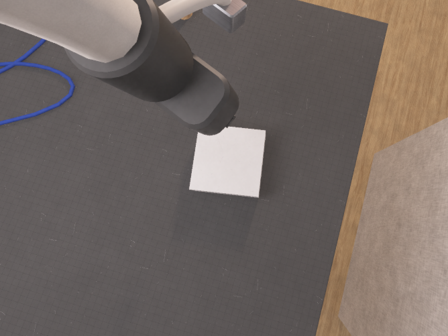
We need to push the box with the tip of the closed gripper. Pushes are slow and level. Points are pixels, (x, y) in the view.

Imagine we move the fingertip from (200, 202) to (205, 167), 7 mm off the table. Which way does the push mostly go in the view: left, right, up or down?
up

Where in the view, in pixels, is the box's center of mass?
(229, 161)

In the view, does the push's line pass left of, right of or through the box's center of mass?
Left of it

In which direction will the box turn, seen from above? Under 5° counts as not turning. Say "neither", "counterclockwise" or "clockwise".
clockwise
